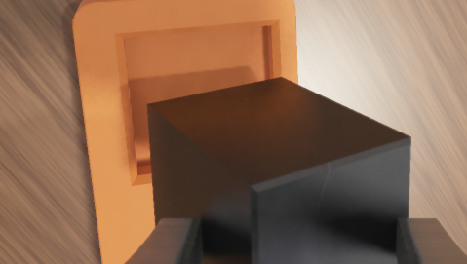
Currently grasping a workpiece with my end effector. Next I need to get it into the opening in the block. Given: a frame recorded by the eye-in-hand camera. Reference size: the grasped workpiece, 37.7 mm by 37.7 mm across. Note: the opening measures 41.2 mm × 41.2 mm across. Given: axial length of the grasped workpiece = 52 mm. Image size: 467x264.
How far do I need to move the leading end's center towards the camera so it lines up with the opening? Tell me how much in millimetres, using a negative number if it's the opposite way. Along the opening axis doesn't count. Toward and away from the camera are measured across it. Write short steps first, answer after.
Leading end at [219, 157], opening at [204, 103]
Gap along the axis ≈ 18.2 mm
Pushed straight in, it lands at [212, 130]
Its miss has a component of 28.0 px away from the camera
Scale that way ≈ 3.23 px/mm
Offset = 28.0 / 3.23 = 8.7 mm
Answer: +8.7

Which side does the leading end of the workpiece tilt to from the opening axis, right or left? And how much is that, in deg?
left, 20 degrees

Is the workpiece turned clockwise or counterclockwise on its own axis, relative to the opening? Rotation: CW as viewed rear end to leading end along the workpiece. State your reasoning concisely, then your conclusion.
Across its leading end, its midline runs from [154, 174] to [277, 141]
Matched to the opening, that would run from [154, 176] to [277, 139]
So it's rolled about 2° clockwise
Answer: clockwise
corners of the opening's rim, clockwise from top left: [122, 40], [272, 27], [278, 159], [137, 178]
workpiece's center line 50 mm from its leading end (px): [334, 246]
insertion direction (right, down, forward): [-0.24, -0.23, 0.94]
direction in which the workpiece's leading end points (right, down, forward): [-0.55, -0.19, 0.81]
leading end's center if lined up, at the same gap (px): [211, 127]
